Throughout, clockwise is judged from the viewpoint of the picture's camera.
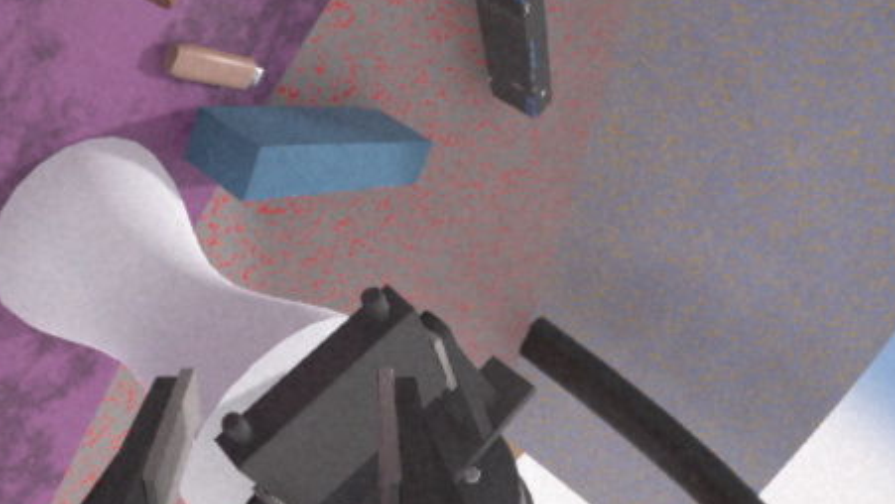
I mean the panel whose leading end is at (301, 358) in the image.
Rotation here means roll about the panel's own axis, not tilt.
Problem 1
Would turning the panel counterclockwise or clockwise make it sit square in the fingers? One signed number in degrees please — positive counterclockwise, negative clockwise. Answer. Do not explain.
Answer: +6
